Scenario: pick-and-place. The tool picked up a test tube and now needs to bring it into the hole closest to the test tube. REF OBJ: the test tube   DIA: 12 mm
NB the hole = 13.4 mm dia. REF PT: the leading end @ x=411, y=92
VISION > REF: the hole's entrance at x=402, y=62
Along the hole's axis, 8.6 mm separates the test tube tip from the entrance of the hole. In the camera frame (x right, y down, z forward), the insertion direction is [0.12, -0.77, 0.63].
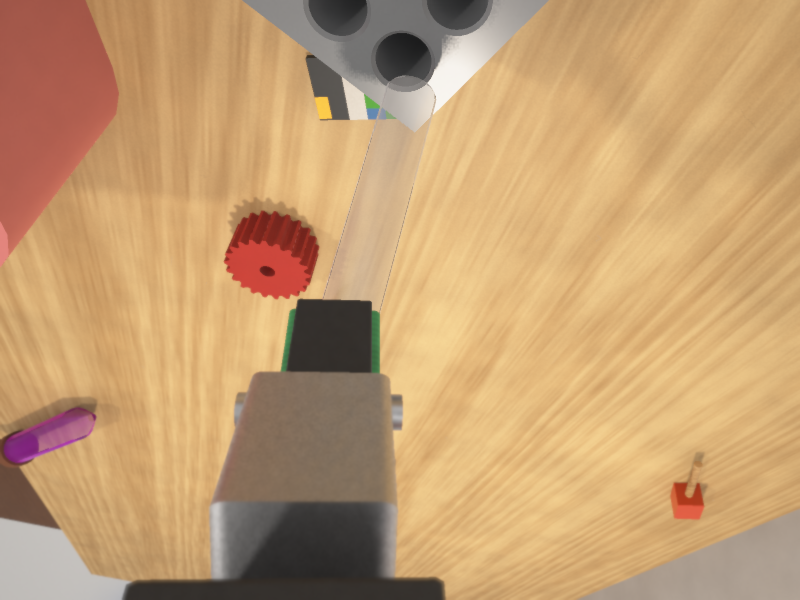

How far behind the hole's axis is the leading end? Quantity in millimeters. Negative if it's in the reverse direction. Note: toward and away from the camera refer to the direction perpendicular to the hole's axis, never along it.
1.7

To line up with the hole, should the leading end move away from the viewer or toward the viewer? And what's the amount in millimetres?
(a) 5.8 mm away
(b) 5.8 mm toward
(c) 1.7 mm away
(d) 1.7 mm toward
d
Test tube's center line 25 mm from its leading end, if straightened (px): x=398, y=159
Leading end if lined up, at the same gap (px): x=398, y=81
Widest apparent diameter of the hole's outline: 57 px
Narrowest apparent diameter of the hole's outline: 52 px
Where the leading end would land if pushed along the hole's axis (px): x=415, y=72
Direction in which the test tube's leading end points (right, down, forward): [0.23, -0.92, 0.33]
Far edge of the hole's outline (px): x=397, y=87

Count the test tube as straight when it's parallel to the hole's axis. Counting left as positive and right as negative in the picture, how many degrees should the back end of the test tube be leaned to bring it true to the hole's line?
-3°

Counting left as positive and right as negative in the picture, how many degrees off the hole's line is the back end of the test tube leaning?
3°

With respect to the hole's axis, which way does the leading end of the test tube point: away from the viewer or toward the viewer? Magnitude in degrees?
Toward, 21°

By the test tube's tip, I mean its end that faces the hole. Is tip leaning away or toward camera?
toward
